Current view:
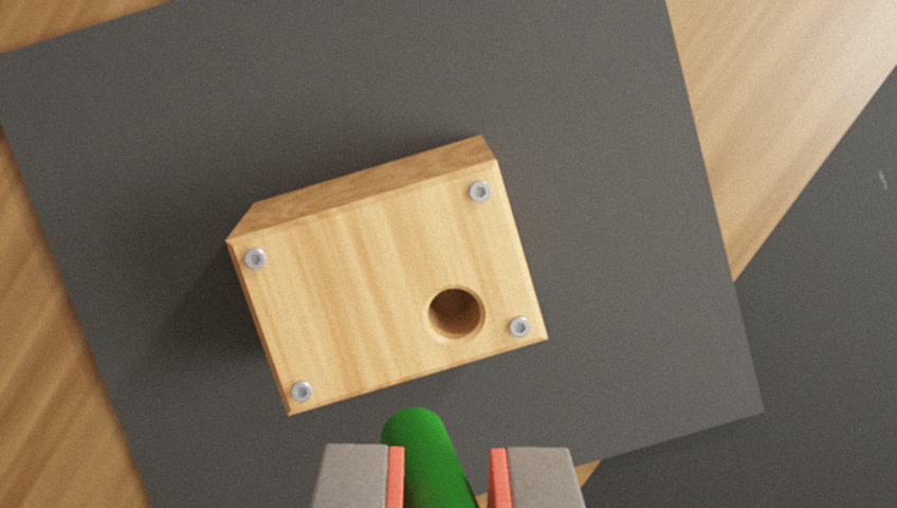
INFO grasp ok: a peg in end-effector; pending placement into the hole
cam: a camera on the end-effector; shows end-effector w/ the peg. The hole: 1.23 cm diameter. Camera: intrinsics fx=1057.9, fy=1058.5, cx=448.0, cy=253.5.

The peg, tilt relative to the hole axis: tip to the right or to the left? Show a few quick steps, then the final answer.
Tip at (411, 434)
20 mm back along its center line: (432, 491)
If it were straight, that would be at (412, 491)
The difference has a component of 19.7 px to the right
At about 7.23 px/mm, that's 19.7 / 7.23 = 2.7 mm
Its tail end leans asin(2.7 / 20) = 8° that way, so its tip points to the left
So: Left
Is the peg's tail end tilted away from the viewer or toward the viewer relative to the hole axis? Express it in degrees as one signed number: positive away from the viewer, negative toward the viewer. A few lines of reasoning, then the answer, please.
If it were straight, the peg would be seen about 23° from end-on
It's seen about 25° from end-on
Its tail end leans 25 - 23 = 2° away from the viewer, so its tip points toward the viewer
So: 2
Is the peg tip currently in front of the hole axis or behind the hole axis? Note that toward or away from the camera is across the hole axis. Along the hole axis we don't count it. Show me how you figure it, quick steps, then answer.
Tip at (411, 434), hole at (454, 315)
Gap along the axis ≈ 77.4 mm
Pushed straight in, it lands at (409, 300)
Its miss has a component of 18.3 px toward the viewer
Scale that way ≈ 4.21 px/mm
Offset = 18.3 / 4.21 = 4.3 mm
So: In front
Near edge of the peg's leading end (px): (409, 411)
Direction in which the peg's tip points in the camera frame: [-0.18, -0.23, 0.96]
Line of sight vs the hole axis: 17 degrees
